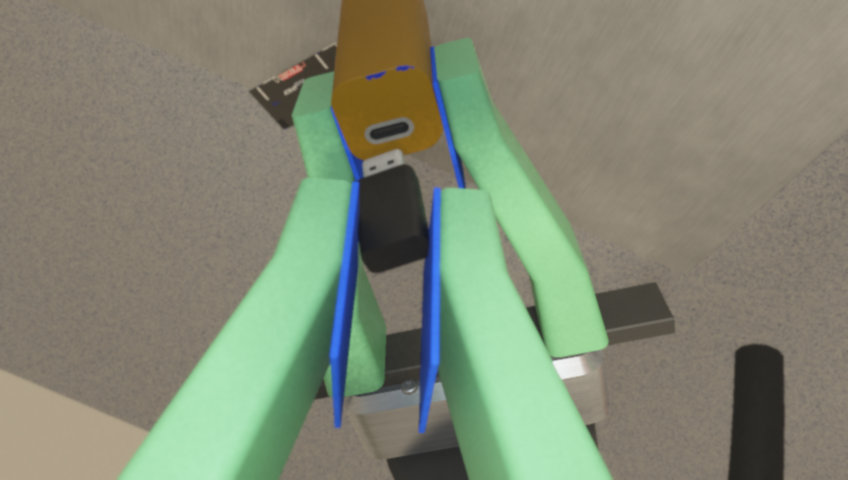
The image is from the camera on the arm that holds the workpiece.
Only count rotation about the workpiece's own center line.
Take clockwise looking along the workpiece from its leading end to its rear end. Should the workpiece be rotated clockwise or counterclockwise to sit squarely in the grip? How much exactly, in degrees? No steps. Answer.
Counterclockwise, 23°
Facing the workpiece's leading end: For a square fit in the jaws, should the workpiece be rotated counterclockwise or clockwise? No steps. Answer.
Counterclockwise
